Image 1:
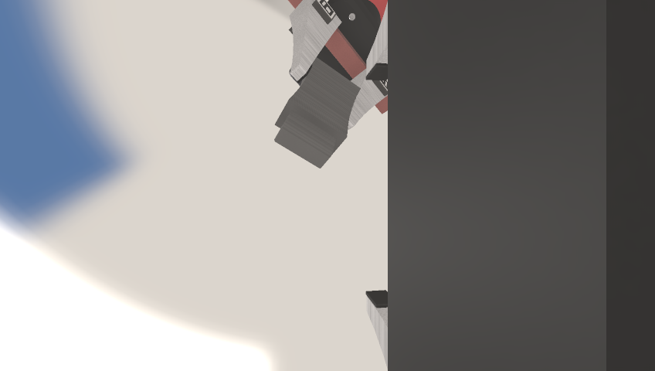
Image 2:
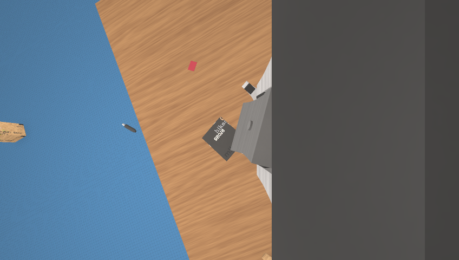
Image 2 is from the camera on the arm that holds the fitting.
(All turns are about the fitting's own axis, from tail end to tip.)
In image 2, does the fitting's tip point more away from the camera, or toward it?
away
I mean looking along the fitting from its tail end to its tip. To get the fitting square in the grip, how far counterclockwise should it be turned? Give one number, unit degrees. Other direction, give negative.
15
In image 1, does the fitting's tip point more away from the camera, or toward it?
toward
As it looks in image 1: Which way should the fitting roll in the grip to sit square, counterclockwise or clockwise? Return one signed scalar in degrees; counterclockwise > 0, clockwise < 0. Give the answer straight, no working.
-15
